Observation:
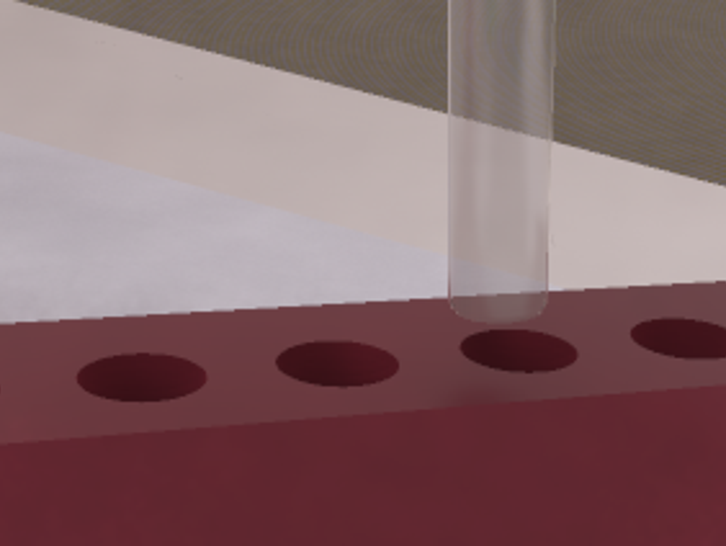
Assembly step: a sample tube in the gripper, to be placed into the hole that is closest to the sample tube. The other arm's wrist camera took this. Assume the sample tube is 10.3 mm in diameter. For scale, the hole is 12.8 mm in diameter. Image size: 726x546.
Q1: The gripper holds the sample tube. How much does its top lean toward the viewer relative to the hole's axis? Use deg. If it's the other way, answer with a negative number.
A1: -2
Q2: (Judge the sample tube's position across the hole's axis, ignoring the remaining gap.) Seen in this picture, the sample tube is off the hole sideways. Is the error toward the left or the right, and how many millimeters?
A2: Toward the left, 2.6 mm
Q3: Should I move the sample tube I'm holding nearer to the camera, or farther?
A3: I should move it farther.
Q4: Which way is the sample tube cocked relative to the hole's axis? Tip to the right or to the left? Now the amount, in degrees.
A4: 3° right
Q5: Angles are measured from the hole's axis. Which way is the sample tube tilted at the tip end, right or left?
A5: Right
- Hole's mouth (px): (518, 350)
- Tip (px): (497, 308)
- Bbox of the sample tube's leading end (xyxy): [453, 295, 542, 323]
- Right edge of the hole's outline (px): (577, 354)
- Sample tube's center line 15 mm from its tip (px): (499, 163)
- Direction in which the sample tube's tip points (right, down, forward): [-0.01, 0.88, 0.47]
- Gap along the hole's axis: 5.9 mm
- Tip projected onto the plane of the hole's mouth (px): (494, 362)
